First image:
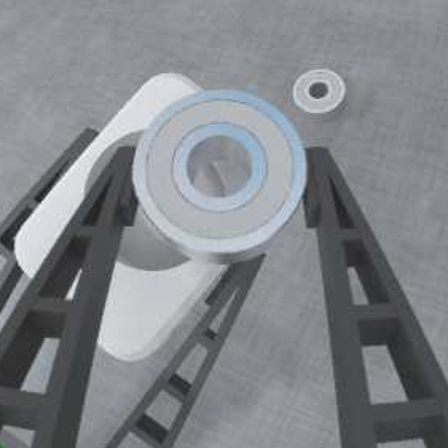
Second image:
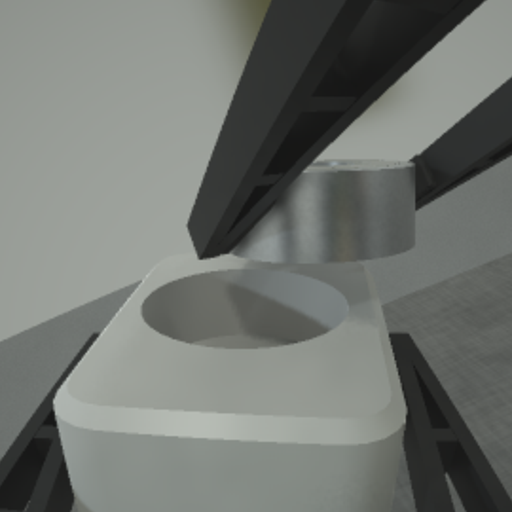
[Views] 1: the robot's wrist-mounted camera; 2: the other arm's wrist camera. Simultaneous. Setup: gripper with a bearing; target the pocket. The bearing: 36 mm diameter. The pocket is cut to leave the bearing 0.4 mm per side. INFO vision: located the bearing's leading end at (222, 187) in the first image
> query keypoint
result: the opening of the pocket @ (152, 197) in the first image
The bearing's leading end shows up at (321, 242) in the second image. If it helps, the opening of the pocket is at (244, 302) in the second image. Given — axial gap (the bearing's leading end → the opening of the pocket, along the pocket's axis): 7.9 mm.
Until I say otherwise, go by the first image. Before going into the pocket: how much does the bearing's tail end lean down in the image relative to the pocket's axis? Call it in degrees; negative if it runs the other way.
-7
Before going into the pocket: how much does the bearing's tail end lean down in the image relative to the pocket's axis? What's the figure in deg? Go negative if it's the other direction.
-7
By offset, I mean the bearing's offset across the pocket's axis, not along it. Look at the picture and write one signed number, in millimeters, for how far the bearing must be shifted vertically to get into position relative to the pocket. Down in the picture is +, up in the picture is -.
+1.0 mm
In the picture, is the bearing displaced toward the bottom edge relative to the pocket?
No
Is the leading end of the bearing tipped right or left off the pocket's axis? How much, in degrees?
0 degrees
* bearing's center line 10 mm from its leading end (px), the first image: (220, 173)
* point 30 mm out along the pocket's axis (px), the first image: (123, 171)
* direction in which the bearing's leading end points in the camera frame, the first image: [0.01, 0.33, 0.94]
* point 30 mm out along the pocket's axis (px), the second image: (243, 131)
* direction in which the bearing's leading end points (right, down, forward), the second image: [0.05, 0.94, 0.35]
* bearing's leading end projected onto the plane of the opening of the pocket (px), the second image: (319, 281)
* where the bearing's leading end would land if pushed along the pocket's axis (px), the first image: (223, 193)
